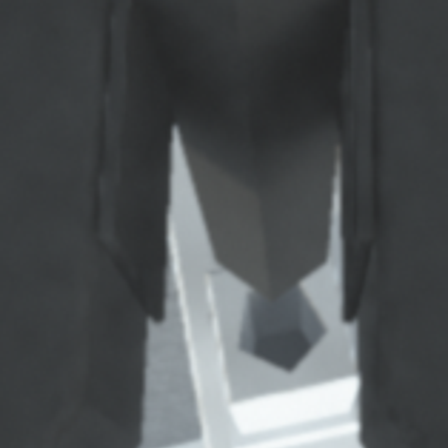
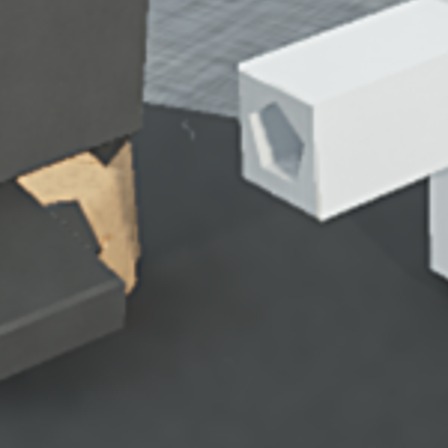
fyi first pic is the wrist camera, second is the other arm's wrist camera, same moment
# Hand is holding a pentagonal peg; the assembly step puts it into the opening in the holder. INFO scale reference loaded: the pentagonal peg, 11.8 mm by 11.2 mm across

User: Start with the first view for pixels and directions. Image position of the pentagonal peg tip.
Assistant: [272, 244]
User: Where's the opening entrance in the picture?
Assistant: [281, 324]
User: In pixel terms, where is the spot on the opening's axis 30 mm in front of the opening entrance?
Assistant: [276, 272]
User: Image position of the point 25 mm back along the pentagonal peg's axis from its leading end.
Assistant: [264, 169]
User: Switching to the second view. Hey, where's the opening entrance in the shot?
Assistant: [277, 142]
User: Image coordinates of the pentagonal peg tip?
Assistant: [76, 235]
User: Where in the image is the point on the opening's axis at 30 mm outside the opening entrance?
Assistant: [100, 212]
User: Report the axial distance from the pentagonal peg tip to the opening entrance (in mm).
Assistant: 34.0
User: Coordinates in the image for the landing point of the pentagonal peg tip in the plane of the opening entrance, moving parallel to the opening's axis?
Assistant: [277, 155]
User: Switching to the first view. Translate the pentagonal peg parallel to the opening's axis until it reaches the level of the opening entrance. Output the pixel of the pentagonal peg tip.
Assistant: [278, 308]
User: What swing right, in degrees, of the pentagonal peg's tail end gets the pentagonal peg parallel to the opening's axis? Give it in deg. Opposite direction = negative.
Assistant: 0.0
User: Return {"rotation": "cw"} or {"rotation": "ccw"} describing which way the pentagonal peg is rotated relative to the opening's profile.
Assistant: {"rotation": "cw"}
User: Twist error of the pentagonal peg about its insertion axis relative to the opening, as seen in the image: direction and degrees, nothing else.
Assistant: clockwise 11.8°
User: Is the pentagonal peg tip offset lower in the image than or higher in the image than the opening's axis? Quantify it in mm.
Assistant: 2.1 mm higher
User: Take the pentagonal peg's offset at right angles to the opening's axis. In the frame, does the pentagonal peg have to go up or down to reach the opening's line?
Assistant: It has to go down in the frame.
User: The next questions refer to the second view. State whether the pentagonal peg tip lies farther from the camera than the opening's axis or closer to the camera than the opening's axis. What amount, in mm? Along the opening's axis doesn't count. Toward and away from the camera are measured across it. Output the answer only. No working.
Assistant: 1.2 mm farther
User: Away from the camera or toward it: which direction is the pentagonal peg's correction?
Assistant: Toward the camera.
